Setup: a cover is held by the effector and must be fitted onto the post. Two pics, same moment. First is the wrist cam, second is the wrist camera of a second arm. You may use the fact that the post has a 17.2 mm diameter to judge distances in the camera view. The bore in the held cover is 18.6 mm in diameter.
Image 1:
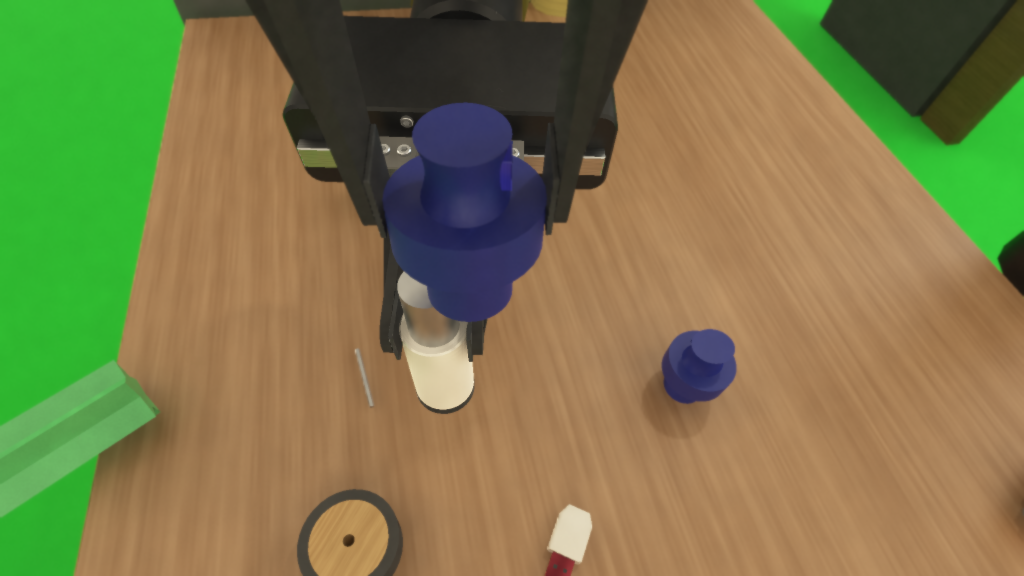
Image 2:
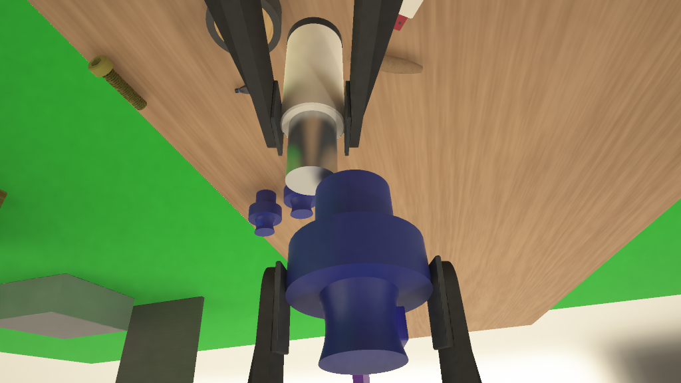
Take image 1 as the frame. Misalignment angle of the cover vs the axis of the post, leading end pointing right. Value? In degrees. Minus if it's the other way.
-1
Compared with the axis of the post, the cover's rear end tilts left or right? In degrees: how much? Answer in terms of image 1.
Right, 1 degree
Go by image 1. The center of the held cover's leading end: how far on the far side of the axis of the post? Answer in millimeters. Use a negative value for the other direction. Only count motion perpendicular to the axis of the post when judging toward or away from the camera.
-5.7
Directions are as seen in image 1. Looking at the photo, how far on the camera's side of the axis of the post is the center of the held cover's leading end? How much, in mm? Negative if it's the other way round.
5.7
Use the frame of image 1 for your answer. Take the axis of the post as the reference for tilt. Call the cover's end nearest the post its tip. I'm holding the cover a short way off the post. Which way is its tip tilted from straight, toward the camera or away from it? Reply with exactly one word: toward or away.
toward
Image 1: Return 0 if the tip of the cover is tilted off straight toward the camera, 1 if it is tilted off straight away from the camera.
0
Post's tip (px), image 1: [426, 284]
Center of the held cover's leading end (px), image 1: [470, 289]
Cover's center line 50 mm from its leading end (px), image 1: [462, 140]
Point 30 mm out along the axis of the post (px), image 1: [413, 215]
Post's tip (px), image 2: [311, 181]
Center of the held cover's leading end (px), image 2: [352, 193]
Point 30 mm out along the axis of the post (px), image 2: [309, 270]
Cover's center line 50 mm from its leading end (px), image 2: [362, 355]
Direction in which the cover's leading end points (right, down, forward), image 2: [-0.03, -0.79, 0.62]
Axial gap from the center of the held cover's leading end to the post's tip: 2.7 mm
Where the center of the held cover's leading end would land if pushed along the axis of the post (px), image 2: [352, 186]
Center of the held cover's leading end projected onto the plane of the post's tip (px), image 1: [470, 294]
